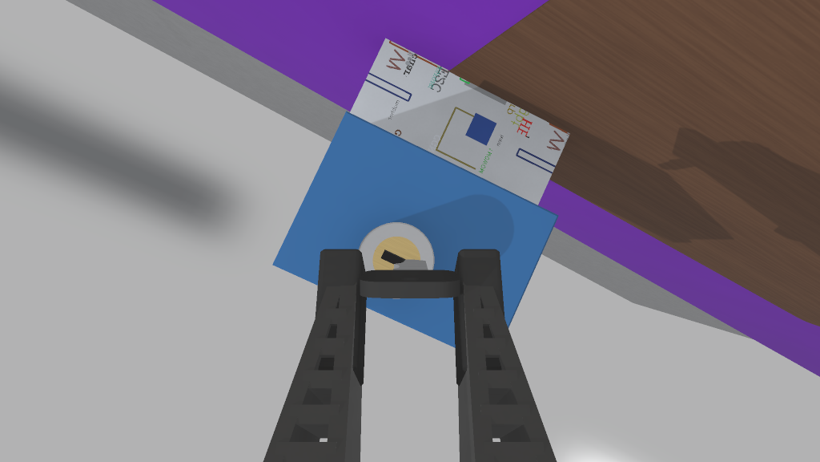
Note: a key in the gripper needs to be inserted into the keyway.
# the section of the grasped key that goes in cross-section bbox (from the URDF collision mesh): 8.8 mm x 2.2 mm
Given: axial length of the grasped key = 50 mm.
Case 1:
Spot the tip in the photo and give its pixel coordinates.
(410, 263)
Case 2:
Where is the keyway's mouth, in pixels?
(396, 260)
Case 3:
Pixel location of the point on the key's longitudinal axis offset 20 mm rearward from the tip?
(410, 271)
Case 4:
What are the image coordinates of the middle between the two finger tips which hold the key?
(409, 265)
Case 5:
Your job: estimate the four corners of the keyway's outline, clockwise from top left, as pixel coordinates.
(384, 249), (412, 262), (408, 271), (380, 258)
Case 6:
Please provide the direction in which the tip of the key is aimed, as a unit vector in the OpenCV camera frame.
[0.00, -0.05, 1.00]
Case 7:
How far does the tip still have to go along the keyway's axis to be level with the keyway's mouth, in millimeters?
Can't tell exactly when looking along the axis: about 8 to 26 mm. A look from the side would settle it.
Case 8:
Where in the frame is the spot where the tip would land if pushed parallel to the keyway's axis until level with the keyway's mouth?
(405, 261)
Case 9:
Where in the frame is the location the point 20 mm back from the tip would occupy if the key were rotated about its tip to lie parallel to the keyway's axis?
(419, 266)
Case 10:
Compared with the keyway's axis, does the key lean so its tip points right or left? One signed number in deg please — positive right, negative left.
7
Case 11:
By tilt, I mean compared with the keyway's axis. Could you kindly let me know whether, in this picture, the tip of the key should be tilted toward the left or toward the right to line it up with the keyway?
The tip should be tilted toward the left.
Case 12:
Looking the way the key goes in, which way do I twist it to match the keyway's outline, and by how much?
Clockwise, 25°
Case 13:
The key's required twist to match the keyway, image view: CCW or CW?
CW
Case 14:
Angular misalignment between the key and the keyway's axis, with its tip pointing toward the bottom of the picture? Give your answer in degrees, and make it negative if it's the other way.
-4
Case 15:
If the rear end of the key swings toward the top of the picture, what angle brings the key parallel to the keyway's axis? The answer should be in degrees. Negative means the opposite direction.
4
